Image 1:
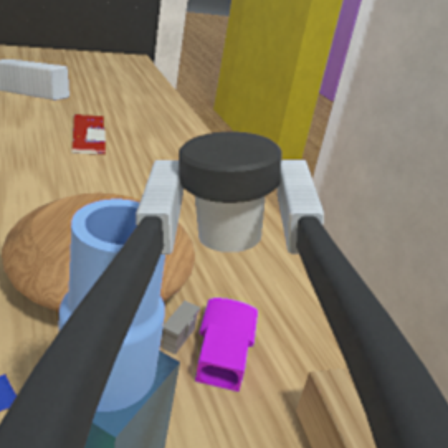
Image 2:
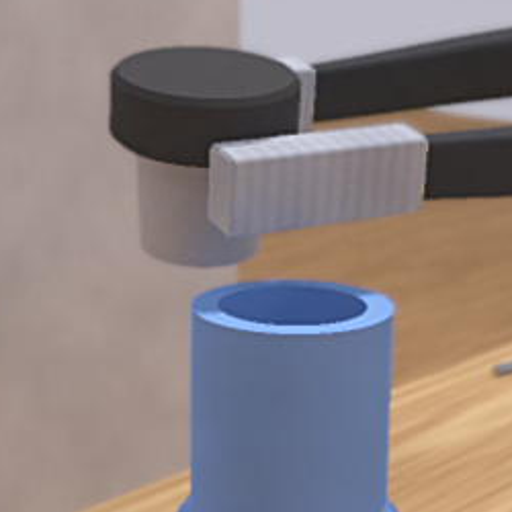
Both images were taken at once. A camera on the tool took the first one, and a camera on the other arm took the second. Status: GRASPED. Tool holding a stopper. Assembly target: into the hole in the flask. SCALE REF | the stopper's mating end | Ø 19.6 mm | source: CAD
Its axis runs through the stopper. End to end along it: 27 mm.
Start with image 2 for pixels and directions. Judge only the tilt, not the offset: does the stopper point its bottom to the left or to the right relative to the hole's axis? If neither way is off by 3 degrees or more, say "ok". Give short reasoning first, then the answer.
Bottom at (199, 243)
20 mm back along its center line: (204, 116)
If it were straight, that would be at (200, 110)
The difference has a component of 4.8 px to the right
At about 6.89 px/mm, that's 4.8 / 6.89 = 0.7 mm
Its tail end leans asin(0.7 / 20) = 2° that way, so its bottom points to the left
Answer: ok
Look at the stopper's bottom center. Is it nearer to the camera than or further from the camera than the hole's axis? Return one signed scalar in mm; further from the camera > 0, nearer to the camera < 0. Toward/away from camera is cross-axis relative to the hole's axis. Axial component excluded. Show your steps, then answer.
Image 2: bottom at (199, 243), hole at (292, 305)
Image 1: bottom at (230, 235), hole at (121, 223)
Let g be the gap along the axis, d the offset away from image 2's camera, and s the offset to the right in image 2
s ≈ -13.2 mm
In image 2 it looks 9.0 mm out along the axis: 0.96 g + 0.27 d + 0.01 s = 9.0
In image 1 it looks 30.6 mm across the axis (right is positive): 0.83 d - 0.55 s = 30.6
Solving: g = 1.6 mm, d = 28.1 mm
Answer: 28.1
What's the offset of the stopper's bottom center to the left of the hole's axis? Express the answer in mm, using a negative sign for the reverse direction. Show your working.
Bottom at (199, 243), hole at (292, 305)
Gap along the axis ≈ 1.7 mm
Pushed straight in, it lands at (199, 254)
Its miss has a component of 93.3 px to the left
Scale that way ≈ 7.07 px/mm
Offset = 93.3 / 7.07 = 13.2 mm
Answer: 13.2
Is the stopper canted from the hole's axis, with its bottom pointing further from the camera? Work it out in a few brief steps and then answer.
If it were straight, the stopper would be seen about 77° from end-on
It's seen about 67° from end-on
Its tail end leans 77 - 67 = 10° nearer to the camera, so its bottom points further from the camera
Answer: yes
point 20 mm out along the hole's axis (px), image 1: (127, 160)
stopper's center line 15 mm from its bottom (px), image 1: (230, 187)
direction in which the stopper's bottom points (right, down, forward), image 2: [-0.08, 0.92, 0.39]
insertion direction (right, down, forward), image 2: [-0.03, 0.97, 0.23]
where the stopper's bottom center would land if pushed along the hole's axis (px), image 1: (229, 240)
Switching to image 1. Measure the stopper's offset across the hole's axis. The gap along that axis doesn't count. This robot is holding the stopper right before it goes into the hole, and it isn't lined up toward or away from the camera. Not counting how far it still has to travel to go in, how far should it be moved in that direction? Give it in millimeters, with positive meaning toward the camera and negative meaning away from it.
-0.7 mm
